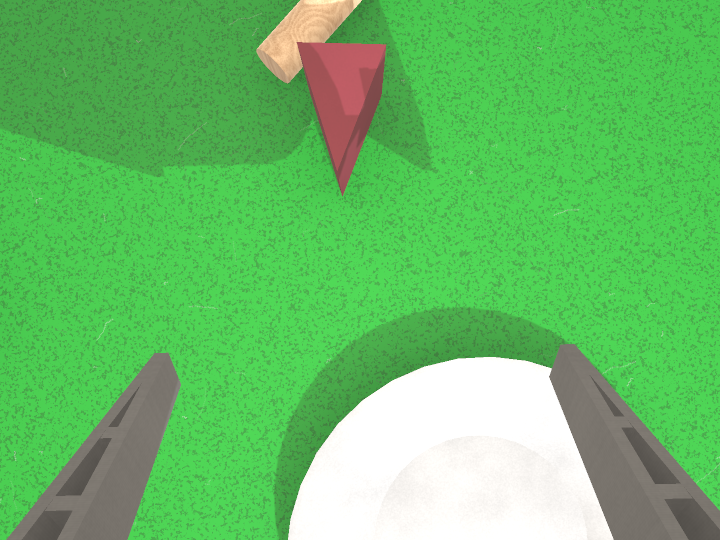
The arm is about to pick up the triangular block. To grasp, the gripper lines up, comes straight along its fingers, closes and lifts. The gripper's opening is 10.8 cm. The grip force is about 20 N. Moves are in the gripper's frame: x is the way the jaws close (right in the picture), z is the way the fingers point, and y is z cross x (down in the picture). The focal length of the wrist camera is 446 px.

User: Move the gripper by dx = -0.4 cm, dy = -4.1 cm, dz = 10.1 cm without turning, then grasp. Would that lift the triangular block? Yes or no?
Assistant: Yes

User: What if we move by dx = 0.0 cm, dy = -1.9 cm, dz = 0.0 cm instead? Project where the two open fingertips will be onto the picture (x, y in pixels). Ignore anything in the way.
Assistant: (155, 321) and (571, 312)

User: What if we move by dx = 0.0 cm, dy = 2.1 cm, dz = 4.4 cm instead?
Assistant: (225, 318) and (501, 312)
